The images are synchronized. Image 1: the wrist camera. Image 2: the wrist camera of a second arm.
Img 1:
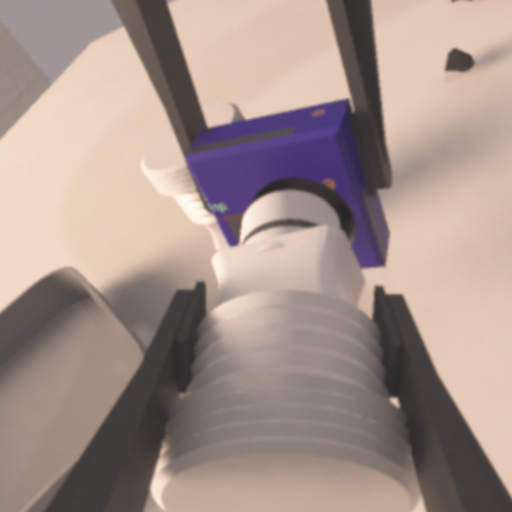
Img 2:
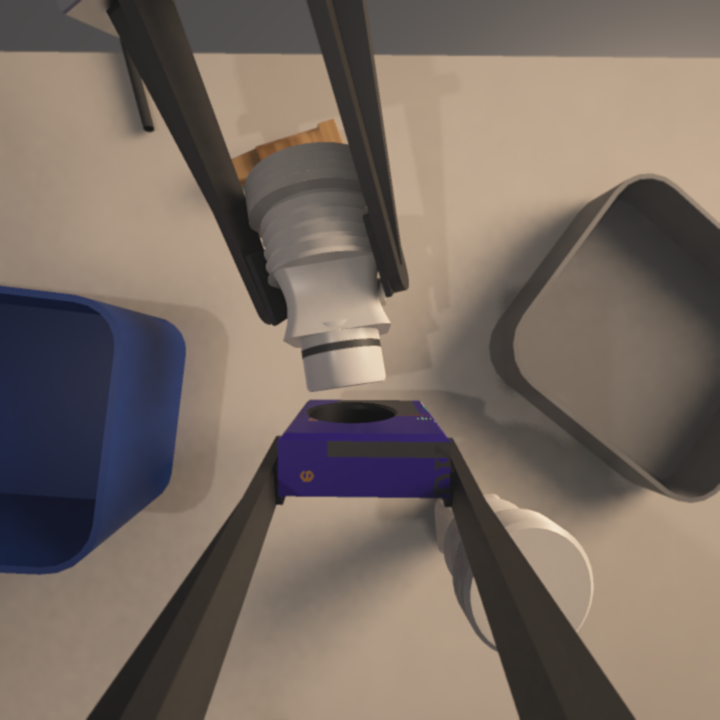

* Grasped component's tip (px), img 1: (291,224)
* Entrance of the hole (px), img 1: (302,222)
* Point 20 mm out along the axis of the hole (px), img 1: (286,267)
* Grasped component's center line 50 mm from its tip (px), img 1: (287,393)
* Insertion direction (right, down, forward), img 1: [0.23, -0.56, 0.79]
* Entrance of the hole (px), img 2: (352,411)
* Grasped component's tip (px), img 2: (347,386)
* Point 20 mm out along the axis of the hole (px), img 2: (352,356)
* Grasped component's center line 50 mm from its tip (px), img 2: (325,244)
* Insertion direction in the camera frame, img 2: [-0.01, 1.00, 0.10]
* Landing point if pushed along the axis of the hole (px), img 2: (346,416)
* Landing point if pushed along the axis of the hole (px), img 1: (299,202)
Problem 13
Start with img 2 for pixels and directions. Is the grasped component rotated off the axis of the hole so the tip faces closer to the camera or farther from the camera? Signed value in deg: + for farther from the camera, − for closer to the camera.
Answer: -10
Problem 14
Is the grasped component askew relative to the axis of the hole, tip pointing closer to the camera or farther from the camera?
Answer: Closer
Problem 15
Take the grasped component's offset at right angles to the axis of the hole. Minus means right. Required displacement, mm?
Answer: -1.8 mm
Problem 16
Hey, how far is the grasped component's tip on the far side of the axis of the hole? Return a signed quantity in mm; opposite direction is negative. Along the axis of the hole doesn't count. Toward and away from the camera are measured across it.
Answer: -7.2
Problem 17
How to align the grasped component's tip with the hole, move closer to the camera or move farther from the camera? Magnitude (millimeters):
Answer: Farther, 7.2 mm
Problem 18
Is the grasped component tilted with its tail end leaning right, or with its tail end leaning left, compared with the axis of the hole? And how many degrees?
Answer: Left, 9 degrees
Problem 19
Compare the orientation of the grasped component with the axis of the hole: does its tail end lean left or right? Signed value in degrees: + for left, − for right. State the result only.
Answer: +9
